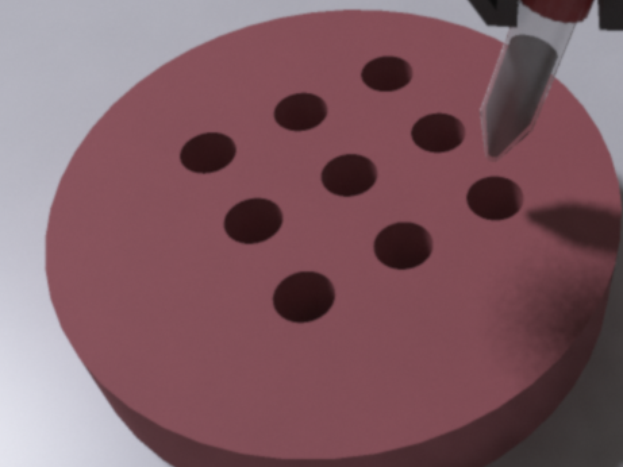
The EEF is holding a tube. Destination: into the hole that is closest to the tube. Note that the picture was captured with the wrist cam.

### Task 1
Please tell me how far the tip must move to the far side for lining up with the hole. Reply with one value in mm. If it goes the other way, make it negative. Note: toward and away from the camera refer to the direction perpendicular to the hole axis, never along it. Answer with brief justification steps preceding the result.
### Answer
Tip at [491, 157], hole at [495, 198]
Gap along the axis ≈ 9.5 mm
Pushed straight in, it lands at [491, 196]
Its miss has a component of 1.3 px to the far side
Scale that way ≈ 4.75 px/mm
Offset = 1.3 / 4.75 = 0.3 mm
Answer: -0.3
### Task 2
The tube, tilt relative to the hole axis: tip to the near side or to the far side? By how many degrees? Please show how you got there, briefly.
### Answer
If it were straight, the tube would be seen about 42° from end-on
It's seen about 55° from end-on
Its rear end leans 55 - 42 = 13° to the far side, so its tip points to the near side
Answer: near side, 13°
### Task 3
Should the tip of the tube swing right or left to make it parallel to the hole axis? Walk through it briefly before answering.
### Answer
Tip at [491, 157]
20 mm back along its center line: [533, 49]
If it were straight, that would be at [493, 61]
The difference has a component of 40.0 px right
At about 7.13 px/mm, that's 40.0 / 7.13 = 5.6 mm
Its rear end leans asin(5.6 / 20) = 16° that way, so its tip points left
Answer: right
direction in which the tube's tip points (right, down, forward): [-0.30, 0.72, 0.63]
